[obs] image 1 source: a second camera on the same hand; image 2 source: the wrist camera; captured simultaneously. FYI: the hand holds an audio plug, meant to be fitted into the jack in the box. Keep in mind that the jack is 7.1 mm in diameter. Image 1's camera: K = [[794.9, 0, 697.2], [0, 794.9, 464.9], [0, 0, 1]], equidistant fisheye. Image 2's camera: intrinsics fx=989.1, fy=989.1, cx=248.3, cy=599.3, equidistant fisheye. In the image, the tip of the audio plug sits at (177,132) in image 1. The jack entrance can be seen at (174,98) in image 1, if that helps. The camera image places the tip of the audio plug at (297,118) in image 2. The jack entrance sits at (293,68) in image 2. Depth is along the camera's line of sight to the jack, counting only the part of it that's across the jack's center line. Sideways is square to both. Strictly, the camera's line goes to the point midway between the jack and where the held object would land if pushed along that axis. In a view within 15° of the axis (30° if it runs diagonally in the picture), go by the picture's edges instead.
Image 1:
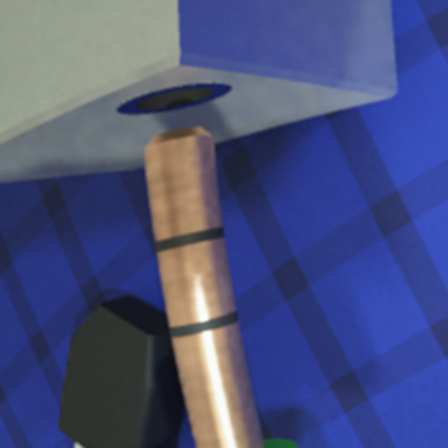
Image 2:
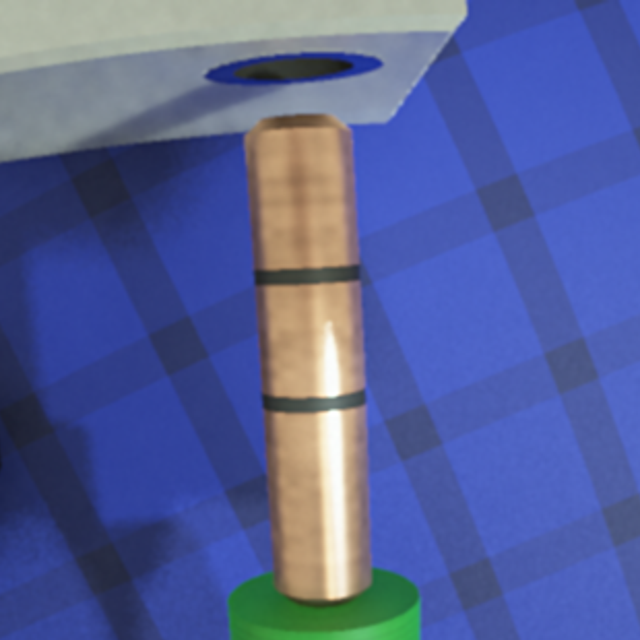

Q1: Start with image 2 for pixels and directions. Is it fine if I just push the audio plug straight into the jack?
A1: Yes. It's lined up and straight, so slide it straight in.
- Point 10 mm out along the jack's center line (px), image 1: (186,210)
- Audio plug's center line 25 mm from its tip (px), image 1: (221,409)
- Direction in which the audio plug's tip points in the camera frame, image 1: [-0.07, -0.93, -0.36]
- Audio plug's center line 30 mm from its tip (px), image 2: (323,595)
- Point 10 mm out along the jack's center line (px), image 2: (307,231)
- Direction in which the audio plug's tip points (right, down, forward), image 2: [-0.07, -0.93, -0.36]
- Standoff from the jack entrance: 3.1 mm
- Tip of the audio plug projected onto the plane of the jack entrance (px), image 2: (292,68)
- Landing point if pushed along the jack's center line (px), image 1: (174,98)
